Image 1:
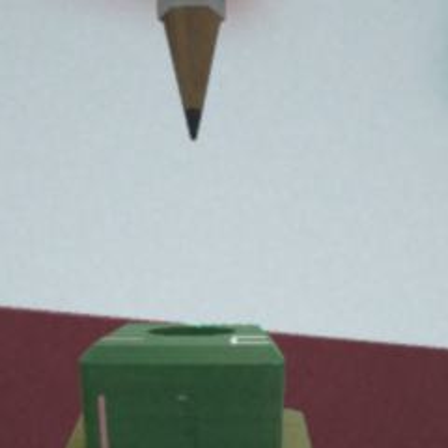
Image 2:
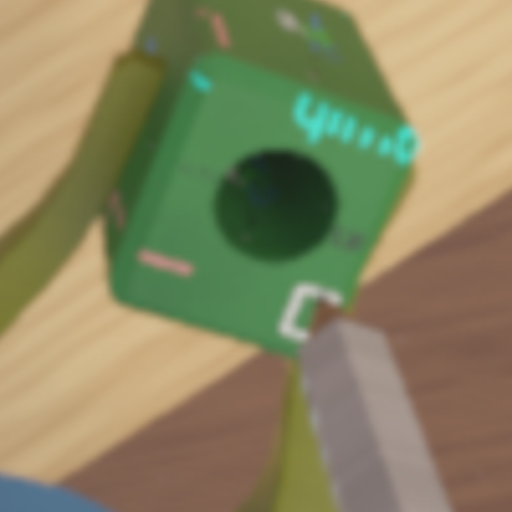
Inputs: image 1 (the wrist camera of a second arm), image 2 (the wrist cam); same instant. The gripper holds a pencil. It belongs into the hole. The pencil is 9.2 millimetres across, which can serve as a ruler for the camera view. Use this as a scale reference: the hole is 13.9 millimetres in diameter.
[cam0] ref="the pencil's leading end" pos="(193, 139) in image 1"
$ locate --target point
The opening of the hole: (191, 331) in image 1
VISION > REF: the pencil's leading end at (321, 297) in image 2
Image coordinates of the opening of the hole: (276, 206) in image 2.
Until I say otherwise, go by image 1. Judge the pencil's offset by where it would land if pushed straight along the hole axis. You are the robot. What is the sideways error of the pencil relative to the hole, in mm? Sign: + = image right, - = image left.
+0.8 mm
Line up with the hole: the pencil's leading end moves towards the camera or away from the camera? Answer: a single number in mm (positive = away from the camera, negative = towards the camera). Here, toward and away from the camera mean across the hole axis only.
-1.5
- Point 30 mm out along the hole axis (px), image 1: (187, 107)
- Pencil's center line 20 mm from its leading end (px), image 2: (353, 391)
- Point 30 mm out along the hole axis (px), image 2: (314, 324)
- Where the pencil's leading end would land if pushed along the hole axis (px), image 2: (288, 195)
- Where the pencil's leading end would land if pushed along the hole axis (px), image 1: (196, 329)
